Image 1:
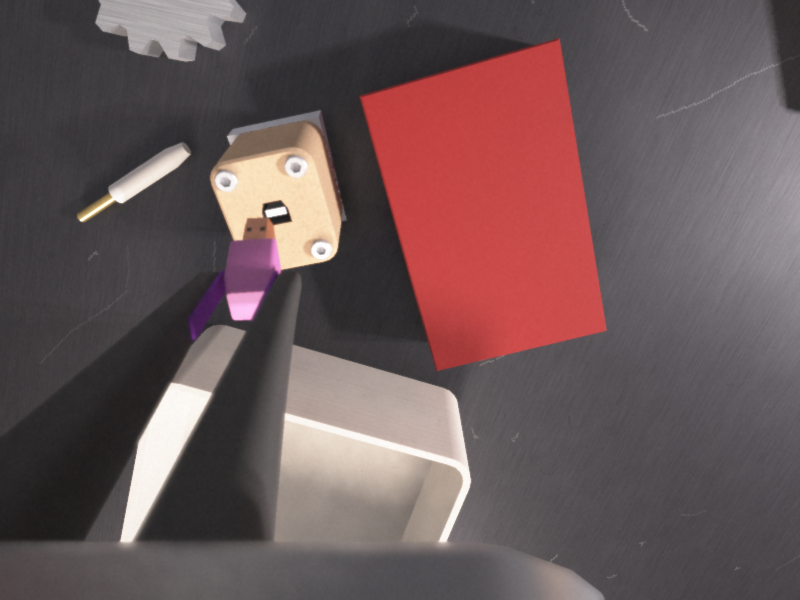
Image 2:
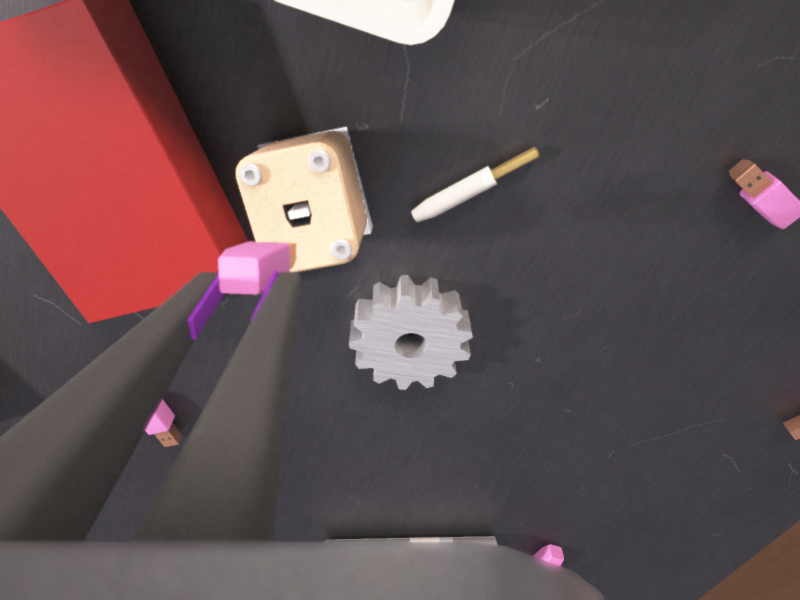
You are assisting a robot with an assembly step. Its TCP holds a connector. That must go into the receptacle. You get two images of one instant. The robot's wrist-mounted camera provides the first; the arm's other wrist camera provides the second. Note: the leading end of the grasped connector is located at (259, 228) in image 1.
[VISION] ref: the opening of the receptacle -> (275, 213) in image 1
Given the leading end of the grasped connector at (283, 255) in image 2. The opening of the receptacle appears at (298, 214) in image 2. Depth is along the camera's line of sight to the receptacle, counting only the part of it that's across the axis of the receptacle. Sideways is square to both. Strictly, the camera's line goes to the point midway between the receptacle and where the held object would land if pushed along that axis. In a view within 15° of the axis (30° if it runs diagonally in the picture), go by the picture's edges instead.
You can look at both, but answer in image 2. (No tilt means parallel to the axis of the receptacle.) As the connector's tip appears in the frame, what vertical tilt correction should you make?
Tip tilted up
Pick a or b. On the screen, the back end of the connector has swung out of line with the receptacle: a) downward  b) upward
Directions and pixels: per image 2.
b
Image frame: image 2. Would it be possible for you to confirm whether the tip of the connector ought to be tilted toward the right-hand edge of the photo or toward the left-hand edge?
It ought to be tilted toward the left-hand edge.
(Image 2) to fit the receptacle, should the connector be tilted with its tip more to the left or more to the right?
left
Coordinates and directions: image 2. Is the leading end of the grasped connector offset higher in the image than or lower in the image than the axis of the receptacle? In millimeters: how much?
lower, 6 mm
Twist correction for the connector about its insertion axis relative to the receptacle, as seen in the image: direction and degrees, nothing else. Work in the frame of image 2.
counterclockwise 11°
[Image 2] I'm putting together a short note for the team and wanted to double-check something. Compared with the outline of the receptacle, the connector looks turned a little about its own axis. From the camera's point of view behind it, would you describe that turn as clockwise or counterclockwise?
Clockwise
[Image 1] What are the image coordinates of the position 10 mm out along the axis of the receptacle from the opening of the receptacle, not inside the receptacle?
(270, 226)
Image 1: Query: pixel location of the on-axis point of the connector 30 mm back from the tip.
(250, 300)
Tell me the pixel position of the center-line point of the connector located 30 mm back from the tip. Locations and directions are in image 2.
(242, 273)
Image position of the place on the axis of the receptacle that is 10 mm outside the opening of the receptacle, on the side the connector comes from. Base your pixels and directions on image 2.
(291, 222)
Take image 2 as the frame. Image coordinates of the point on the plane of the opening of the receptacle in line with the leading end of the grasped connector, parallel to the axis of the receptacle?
(300, 231)
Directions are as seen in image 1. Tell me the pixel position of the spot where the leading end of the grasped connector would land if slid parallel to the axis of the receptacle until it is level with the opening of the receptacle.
(273, 196)
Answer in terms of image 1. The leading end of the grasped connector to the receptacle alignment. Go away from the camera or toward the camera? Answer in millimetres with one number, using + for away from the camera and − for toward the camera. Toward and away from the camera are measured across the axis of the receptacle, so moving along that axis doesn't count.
5
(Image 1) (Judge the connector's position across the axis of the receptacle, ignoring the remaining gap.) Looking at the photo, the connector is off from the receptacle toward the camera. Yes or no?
Yes
